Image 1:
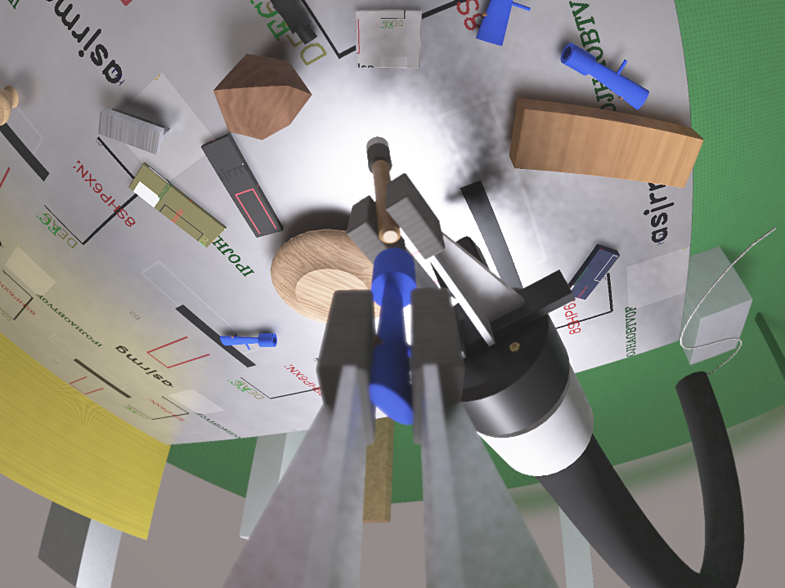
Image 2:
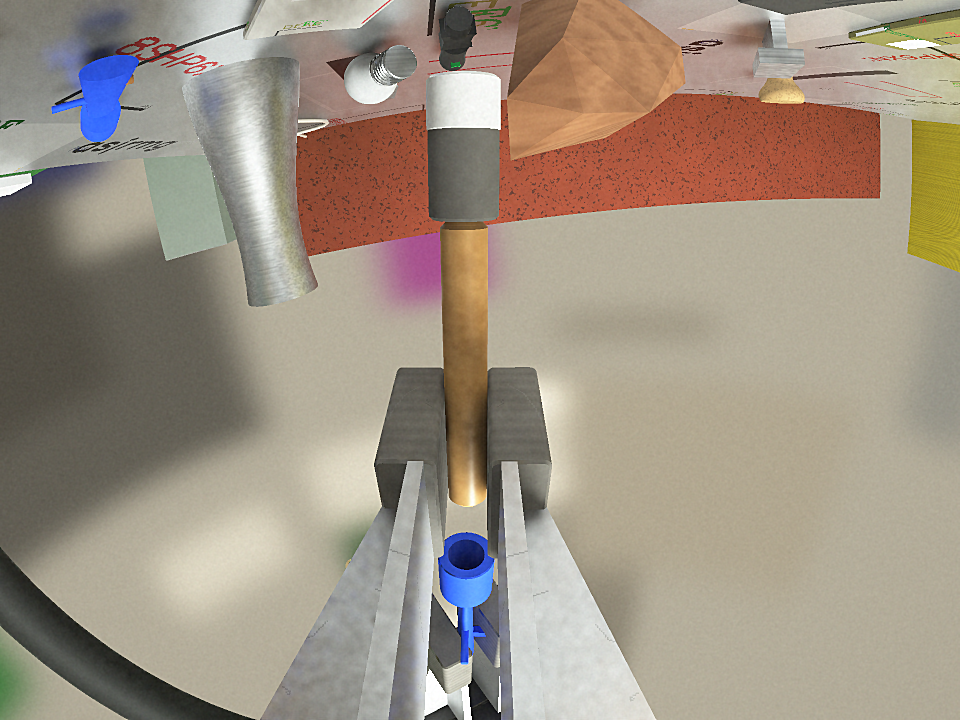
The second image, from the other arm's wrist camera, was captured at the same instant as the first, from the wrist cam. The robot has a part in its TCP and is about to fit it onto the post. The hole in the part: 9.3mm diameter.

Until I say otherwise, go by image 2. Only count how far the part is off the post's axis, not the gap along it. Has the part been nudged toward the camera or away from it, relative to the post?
Away from it
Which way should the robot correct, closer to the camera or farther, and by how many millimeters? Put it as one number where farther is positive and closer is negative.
-1.6 mm
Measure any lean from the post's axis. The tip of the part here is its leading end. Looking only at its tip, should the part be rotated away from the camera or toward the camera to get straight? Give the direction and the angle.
Away from the camera, 13°
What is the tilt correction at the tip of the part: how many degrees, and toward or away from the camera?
13° away from the camera
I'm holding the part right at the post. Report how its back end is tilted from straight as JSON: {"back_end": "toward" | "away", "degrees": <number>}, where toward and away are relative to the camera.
{"back_end": "away", "degrees": 13}
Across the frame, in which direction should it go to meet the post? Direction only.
right
